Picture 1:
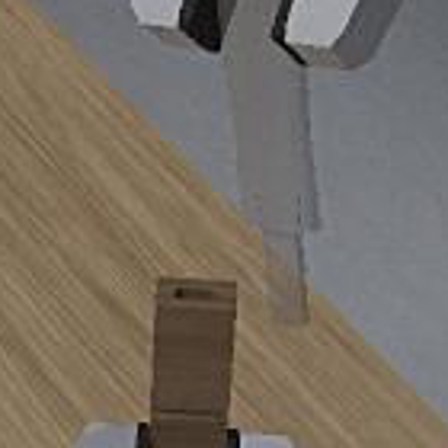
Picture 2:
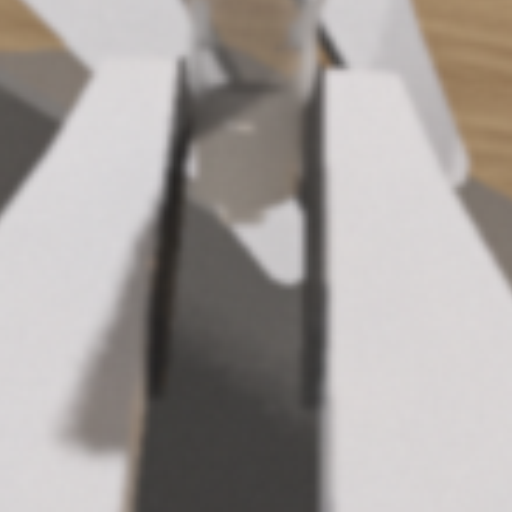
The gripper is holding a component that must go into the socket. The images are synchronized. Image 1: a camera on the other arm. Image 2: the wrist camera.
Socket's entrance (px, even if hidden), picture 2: [366, 214]
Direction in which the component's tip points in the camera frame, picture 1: [0.13, 0.88, 0.46]
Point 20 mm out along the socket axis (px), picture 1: [209, 83]
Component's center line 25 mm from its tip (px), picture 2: [247, 139]
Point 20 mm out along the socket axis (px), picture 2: [344, 182]
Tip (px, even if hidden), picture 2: [243, 217]
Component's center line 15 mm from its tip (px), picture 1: [274, 164]

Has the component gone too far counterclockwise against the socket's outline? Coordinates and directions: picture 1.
No

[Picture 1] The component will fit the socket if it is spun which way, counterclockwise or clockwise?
counterclockwise

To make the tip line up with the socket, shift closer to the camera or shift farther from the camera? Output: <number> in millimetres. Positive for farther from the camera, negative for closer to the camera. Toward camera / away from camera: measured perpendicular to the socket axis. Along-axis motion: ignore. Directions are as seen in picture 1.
4

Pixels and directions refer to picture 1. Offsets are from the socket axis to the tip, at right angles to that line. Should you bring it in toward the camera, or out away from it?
Out away from it
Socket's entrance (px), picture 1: [196, 293]
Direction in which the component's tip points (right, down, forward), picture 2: [-0.01, 0.42, 0.91]
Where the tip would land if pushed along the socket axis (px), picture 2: [243, 217]
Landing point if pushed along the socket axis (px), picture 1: [290, 325]

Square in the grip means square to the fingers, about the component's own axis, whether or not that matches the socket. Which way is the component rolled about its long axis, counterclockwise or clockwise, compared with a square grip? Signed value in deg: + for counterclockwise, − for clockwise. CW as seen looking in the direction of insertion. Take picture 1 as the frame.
2
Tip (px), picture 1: [290, 321]

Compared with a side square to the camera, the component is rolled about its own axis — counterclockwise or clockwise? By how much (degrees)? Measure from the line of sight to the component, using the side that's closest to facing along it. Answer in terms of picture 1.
Unclear from this view: somewhere between 52° clockwise and 16° clockwise. A closer look or another angle would help.
